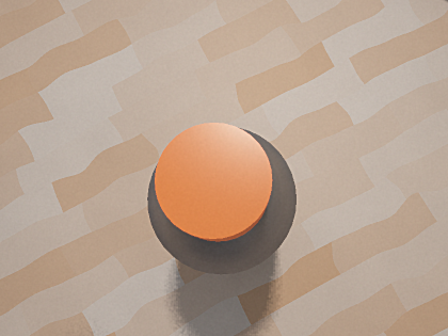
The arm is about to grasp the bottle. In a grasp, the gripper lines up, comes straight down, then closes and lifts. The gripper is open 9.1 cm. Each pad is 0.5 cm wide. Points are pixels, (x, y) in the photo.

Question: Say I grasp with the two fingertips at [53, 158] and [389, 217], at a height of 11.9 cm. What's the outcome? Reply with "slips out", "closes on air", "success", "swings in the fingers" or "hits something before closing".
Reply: success
